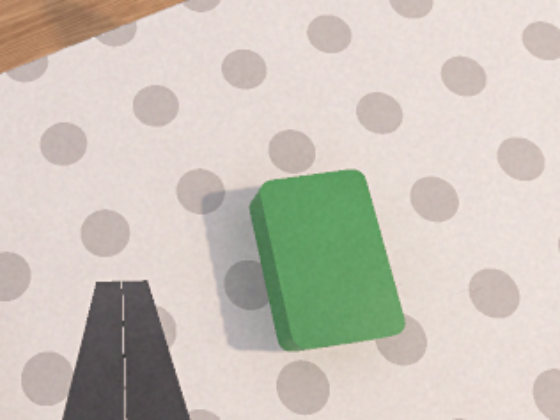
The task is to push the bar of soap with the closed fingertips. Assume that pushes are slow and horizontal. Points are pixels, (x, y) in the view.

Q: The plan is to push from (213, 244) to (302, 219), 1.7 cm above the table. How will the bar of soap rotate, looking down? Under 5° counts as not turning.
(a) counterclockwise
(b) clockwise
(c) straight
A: b
